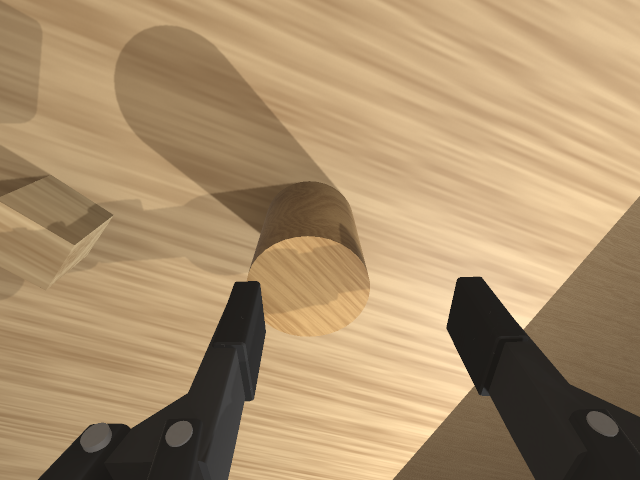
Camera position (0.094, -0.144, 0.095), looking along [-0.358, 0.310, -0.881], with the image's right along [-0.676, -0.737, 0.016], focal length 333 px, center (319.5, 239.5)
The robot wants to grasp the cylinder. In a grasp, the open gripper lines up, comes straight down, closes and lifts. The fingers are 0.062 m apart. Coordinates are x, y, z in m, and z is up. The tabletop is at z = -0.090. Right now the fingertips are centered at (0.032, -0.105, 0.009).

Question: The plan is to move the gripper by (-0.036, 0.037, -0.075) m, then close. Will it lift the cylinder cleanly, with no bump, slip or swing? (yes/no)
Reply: no

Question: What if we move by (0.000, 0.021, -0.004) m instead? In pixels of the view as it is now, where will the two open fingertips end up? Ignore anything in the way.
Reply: (224, 333) and (396, 329)

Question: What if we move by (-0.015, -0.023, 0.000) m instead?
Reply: (345, 295) and (535, 291)
